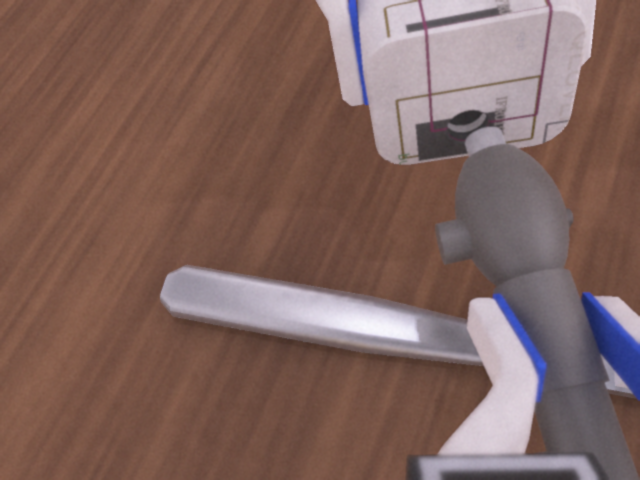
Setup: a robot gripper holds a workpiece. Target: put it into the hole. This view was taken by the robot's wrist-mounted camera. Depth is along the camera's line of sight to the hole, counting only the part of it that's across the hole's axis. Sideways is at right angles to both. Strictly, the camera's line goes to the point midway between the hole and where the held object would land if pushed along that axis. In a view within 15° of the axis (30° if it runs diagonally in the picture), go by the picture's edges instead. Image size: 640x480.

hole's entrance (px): [468, 127]
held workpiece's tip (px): [482, 137]
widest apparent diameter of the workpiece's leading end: 38 px
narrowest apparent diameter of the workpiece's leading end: 17 px
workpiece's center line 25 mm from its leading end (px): [523, 258]
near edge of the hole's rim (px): [464, 112]
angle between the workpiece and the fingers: 45 degrees
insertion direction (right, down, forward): [-0.01, -0.80, 0.60]
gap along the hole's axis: 2.9 mm
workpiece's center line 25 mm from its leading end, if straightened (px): [511, 243]
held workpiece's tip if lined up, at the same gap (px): [470, 137]
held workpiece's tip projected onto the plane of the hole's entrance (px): [480, 126]

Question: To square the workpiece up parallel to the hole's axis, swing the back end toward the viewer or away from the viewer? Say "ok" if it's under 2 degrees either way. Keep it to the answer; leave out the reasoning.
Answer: toward

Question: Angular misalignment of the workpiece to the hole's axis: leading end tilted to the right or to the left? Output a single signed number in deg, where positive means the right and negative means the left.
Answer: -3

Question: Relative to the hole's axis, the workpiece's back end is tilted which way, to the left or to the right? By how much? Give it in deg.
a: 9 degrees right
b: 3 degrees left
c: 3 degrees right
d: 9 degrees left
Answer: c
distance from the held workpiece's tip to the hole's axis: 2.3 mm
